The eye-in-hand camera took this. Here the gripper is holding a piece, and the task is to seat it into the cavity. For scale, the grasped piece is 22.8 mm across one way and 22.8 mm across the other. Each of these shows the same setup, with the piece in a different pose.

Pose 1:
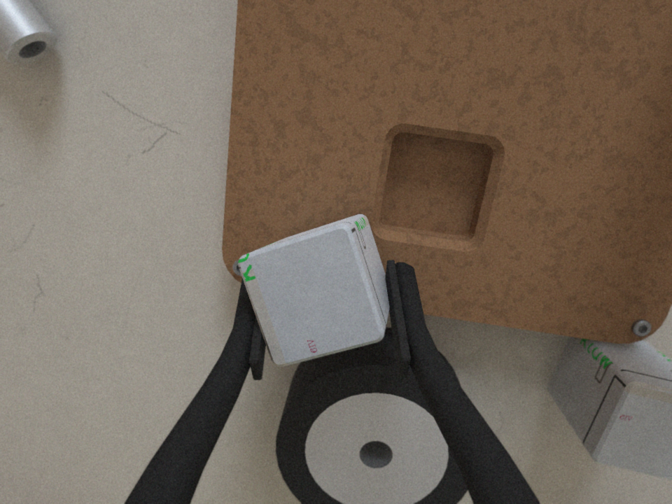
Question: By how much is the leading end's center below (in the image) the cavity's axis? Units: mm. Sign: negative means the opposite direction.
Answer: 19.6

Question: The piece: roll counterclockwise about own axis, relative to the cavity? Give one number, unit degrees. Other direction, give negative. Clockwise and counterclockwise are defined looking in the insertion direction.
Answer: 27

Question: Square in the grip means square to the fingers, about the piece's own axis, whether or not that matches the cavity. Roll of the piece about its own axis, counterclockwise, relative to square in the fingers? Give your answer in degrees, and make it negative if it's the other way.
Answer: 18

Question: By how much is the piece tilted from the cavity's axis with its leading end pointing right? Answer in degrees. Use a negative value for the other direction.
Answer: 6

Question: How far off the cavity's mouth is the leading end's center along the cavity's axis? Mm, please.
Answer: Unclear from nearly end-on: probably 0 to 8 mm. A look from the side would help.

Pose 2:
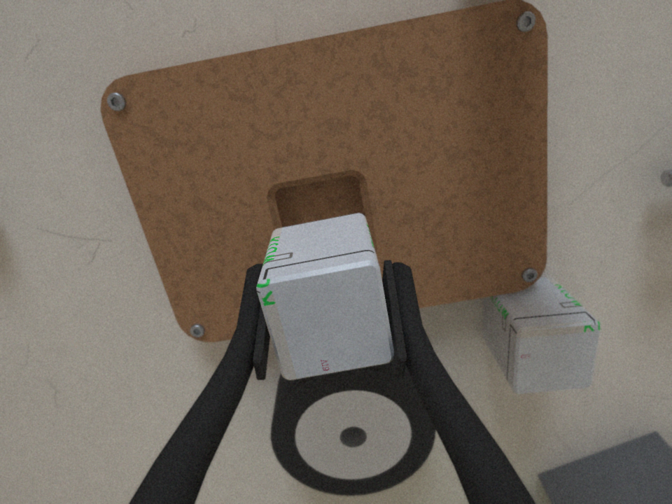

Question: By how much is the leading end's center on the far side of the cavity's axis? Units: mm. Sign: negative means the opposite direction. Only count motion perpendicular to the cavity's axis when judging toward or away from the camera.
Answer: 3.4

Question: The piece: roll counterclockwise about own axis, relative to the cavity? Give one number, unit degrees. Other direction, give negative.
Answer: 1

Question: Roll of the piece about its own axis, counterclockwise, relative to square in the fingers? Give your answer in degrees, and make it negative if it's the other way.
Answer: 11

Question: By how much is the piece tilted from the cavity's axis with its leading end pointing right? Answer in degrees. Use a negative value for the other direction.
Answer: -1
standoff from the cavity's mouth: 18.9 mm

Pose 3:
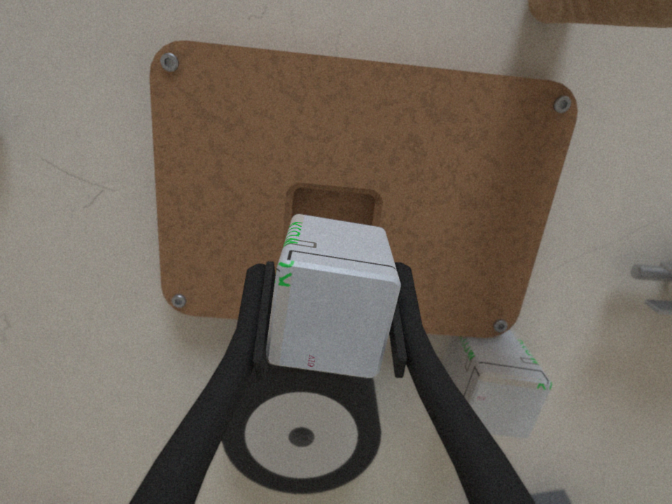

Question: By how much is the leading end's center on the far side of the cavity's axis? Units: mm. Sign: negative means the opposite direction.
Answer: -0.3

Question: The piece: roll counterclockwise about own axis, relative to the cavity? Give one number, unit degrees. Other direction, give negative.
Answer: -4

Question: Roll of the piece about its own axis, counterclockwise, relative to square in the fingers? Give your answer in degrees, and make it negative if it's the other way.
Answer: -10

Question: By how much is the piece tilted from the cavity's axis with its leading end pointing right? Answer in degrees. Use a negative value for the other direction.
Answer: 1
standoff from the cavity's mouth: 22.7 mm
